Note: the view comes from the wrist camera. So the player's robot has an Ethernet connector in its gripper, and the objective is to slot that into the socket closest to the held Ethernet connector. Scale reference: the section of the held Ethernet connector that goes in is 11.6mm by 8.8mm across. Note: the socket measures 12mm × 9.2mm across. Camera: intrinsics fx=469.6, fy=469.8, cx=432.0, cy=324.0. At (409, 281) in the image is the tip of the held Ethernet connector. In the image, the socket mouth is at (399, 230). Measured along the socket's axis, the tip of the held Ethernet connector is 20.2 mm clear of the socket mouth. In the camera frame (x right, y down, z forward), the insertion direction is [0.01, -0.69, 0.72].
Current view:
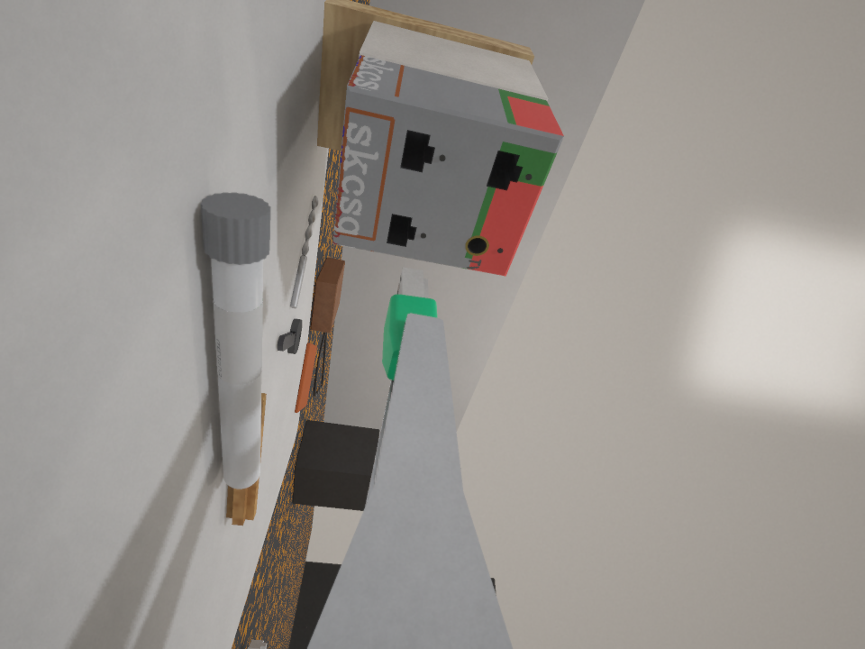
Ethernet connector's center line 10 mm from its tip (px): (409, 303)
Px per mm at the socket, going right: 2.9
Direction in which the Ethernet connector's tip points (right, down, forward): [-0.03, -0.73, 0.68]
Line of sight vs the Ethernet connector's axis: 42 degrees
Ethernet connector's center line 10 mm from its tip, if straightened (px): (408, 302)
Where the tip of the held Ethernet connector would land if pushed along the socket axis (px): (412, 246)
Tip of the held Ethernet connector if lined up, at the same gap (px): (395, 266)
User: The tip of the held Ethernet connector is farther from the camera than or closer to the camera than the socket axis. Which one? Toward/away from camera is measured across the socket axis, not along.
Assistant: Farther
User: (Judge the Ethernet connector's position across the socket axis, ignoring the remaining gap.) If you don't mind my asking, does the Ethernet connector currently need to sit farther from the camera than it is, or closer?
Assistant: closer
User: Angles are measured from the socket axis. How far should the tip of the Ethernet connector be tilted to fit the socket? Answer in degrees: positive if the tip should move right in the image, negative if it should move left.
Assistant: +3°
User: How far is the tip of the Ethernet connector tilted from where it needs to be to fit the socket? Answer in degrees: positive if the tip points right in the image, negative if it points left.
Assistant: -3°
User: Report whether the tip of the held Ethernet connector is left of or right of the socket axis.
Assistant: Right
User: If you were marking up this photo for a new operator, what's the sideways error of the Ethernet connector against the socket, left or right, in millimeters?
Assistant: Right, 5.0 mm
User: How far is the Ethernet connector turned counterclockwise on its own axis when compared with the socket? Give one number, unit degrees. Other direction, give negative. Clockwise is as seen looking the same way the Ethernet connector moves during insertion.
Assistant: 0
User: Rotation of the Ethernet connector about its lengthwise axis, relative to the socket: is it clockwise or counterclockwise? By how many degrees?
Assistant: 0 degrees
